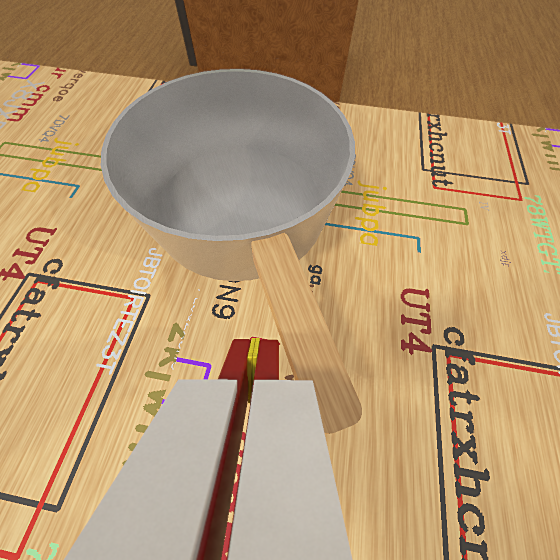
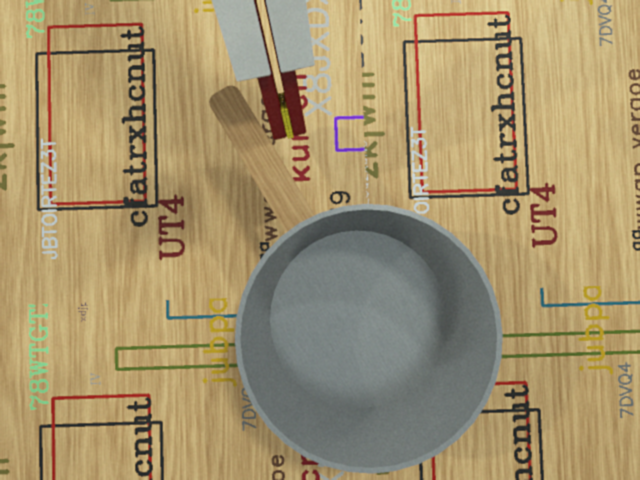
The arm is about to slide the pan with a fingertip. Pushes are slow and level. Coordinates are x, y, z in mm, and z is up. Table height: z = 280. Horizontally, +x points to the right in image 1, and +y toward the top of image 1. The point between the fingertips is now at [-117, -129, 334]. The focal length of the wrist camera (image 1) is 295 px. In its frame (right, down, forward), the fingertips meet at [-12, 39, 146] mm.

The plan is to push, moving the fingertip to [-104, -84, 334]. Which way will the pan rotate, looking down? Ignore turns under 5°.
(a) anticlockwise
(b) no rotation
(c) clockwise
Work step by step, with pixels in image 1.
The push goes from [255, 358] to [282, 279].
In image 1, it goes mostly up.
The center of mass is at [239, 190]. Projected to the push's height, it's at [235, 160].
The push's line passes right of the center of mass.
Pushing up, right of the center of mass, turns it counterclockwise.
Answer: a

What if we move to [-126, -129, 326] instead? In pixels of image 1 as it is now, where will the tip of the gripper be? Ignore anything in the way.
[240, 361]

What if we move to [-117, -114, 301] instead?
[259, 346]
